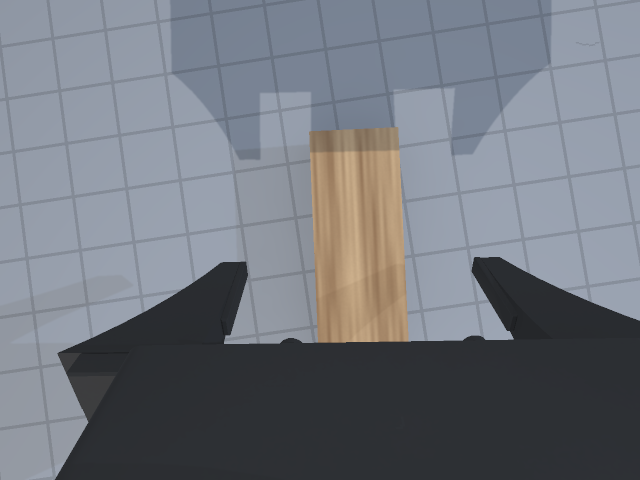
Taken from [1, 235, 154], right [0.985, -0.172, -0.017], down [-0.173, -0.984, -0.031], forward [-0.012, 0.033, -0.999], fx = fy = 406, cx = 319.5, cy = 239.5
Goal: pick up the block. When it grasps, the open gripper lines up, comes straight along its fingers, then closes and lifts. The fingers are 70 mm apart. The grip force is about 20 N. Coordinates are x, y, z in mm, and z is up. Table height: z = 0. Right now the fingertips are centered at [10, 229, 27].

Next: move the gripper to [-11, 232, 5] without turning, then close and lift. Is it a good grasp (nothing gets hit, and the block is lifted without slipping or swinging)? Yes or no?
No

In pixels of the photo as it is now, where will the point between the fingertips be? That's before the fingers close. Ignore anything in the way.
[294, 266]

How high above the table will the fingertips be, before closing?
5 mm

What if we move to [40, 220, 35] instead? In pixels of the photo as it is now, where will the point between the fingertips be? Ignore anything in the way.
[466, 280]
